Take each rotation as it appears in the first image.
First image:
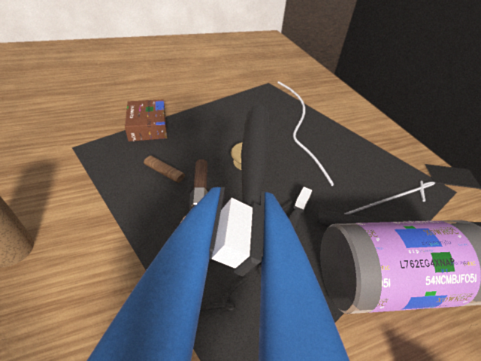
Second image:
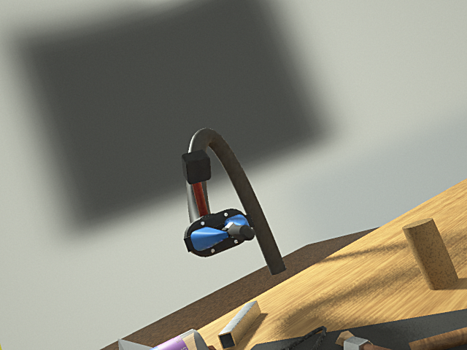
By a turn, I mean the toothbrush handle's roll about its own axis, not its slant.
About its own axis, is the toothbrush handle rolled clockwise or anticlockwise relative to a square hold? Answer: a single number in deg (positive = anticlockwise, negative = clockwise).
-27
